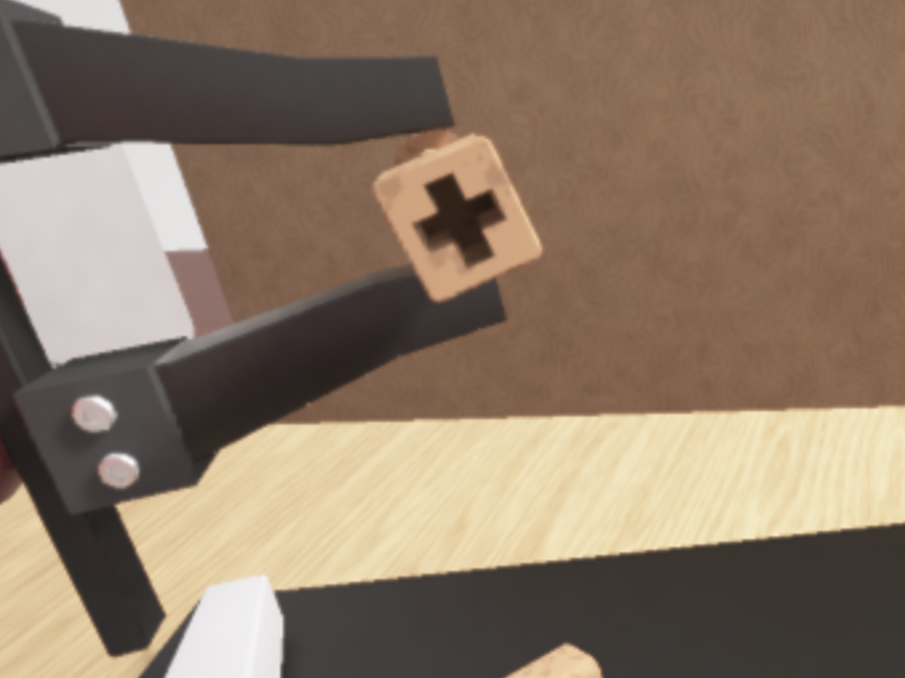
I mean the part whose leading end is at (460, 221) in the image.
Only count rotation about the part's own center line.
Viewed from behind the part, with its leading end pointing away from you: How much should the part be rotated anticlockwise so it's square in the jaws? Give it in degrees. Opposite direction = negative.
13

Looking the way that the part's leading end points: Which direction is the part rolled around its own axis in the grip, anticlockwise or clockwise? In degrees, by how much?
clockwise, 13°
